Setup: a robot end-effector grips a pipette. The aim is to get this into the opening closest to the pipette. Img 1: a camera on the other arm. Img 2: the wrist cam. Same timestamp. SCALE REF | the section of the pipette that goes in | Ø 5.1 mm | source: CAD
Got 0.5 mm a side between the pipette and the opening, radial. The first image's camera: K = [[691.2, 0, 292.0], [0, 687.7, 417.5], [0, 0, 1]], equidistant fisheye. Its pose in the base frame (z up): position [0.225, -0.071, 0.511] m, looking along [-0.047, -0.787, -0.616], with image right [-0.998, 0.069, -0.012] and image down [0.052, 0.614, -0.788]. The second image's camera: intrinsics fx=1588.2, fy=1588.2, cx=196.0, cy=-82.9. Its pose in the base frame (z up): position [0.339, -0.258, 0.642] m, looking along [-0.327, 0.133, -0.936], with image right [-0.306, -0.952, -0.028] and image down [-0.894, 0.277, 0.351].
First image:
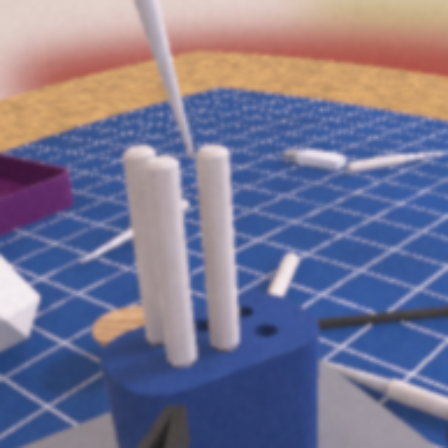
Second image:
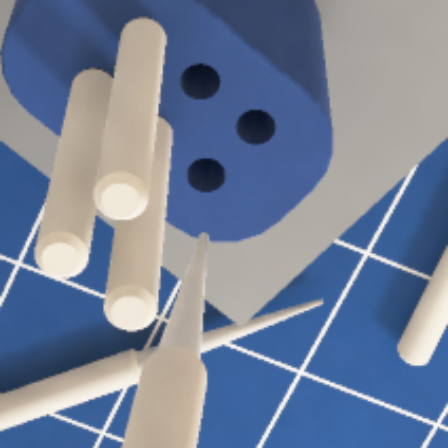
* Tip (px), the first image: (192, 157)
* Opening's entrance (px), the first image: (202, 325)
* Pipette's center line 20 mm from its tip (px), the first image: (167, 73)
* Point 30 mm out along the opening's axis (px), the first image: (192, 212)
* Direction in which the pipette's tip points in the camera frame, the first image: [0.22, 0.77, 0.60]
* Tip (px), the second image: (203, 236)
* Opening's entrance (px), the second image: (200, 81)
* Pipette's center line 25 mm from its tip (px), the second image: (186, 316)
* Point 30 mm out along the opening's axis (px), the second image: (194, 182)
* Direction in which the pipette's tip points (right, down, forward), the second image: [0.08, -0.16, 0.98]
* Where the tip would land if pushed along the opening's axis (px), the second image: (210, 83)
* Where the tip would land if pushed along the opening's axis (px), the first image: (205, 322)

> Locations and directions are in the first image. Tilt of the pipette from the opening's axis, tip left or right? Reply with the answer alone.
Right

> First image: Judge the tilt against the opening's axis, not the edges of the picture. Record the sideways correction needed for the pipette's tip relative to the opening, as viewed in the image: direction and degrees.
Left, 12°

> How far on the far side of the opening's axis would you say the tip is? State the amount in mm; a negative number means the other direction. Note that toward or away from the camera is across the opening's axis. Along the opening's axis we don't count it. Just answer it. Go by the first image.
1.3
